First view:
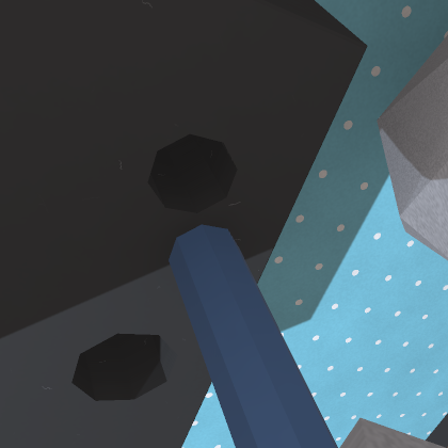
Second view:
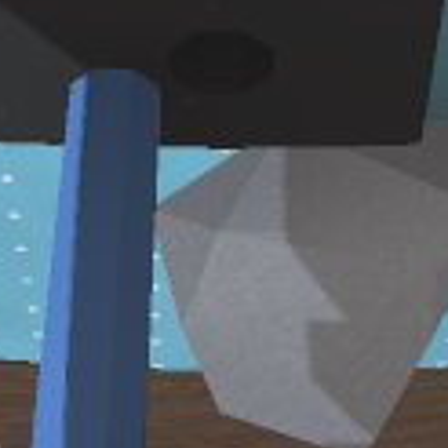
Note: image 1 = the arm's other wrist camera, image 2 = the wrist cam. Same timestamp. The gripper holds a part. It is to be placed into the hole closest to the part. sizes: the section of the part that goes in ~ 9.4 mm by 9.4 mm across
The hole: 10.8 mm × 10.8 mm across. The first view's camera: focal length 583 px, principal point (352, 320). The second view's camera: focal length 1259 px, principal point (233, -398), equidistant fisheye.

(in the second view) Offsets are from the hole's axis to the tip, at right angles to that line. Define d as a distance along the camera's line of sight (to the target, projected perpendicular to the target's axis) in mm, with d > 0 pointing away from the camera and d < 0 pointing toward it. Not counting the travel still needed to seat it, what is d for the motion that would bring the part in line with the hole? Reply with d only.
-5.8
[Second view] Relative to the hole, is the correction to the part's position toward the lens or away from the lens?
Toward the lens
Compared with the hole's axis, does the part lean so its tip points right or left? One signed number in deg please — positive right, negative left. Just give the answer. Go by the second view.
0
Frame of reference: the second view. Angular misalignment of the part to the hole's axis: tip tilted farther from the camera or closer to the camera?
farther
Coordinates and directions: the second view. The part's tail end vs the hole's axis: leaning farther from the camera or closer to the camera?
closer
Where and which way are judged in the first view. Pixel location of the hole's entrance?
(193, 175)
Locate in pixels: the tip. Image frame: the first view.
(203, 251)
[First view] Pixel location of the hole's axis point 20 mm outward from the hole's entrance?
(242, 270)
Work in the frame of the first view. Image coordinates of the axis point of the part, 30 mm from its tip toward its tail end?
(270, 407)
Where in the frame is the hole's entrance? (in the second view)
(220, 63)
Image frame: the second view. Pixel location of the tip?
(116, 92)
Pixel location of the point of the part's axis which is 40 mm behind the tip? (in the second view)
(91, 424)
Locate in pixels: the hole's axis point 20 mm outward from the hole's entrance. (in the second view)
(218, 221)
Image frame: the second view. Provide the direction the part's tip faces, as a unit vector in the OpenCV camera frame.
[0.00, -0.47, 0.88]
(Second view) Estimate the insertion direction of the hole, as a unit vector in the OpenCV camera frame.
[0.00, -0.50, 0.87]
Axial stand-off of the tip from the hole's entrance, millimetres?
0.3 mm
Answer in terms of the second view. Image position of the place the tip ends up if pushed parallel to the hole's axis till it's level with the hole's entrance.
(116, 90)
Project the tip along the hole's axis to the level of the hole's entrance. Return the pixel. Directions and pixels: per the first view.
(202, 250)
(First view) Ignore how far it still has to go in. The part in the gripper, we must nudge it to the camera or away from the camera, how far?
To the camera, 11.9 mm.
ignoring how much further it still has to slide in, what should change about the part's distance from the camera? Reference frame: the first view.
make it closer
